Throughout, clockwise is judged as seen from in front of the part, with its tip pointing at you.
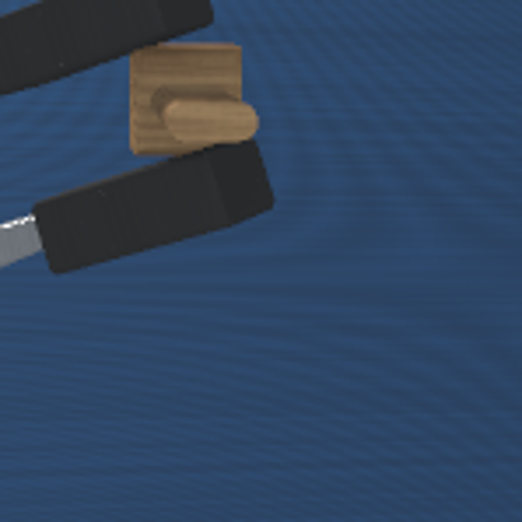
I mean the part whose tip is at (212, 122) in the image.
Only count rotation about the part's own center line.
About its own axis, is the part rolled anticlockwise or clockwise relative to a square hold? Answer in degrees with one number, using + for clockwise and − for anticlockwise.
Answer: 18

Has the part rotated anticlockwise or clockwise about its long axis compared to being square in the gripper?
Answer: clockwise
